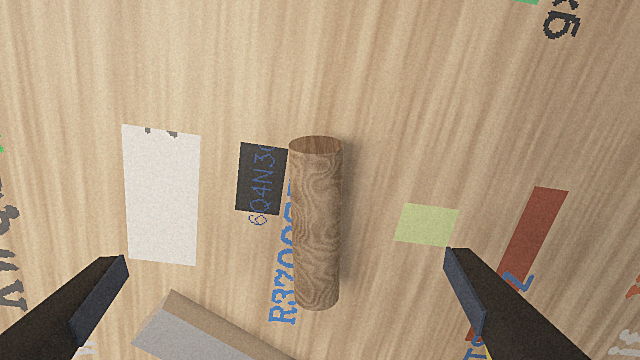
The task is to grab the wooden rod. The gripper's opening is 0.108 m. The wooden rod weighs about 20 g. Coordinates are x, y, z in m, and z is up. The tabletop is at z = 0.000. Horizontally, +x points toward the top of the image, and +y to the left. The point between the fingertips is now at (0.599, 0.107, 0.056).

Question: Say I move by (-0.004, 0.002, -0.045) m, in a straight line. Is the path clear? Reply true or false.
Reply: true

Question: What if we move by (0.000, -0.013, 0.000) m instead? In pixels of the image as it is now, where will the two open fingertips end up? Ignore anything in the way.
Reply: (165, 264) and (481, 256)
